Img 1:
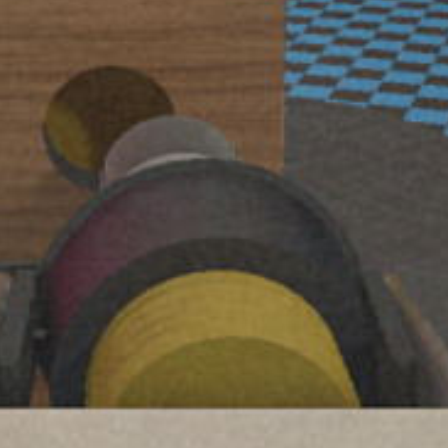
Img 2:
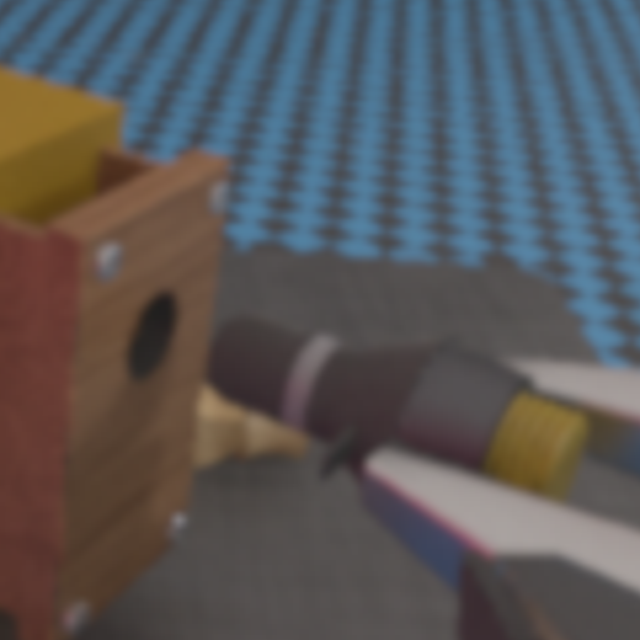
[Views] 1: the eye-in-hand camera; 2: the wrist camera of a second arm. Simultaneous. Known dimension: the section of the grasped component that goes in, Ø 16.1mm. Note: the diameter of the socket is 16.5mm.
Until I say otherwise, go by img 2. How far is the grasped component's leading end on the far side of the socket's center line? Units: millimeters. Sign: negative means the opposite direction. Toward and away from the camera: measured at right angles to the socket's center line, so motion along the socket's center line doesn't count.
6.5
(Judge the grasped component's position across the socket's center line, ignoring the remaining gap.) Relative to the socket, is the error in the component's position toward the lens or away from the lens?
Away from the lens
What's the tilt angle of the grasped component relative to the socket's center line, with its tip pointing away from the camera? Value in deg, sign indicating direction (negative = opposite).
0.0
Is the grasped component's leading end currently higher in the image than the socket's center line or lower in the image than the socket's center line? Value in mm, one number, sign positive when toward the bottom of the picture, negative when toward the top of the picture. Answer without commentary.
-1.8
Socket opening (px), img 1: (110, 130)
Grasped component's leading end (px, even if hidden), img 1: (170, 173)
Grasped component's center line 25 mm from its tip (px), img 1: (189, 264)
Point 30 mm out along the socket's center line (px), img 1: (120, 226)
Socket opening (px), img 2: (152, 336)
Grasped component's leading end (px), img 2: (224, 351)
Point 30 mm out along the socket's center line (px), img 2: (312, 397)
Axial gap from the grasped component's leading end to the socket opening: 10.5 mm
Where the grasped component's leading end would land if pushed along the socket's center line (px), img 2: (171, 331)
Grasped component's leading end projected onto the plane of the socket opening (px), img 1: (164, 143)
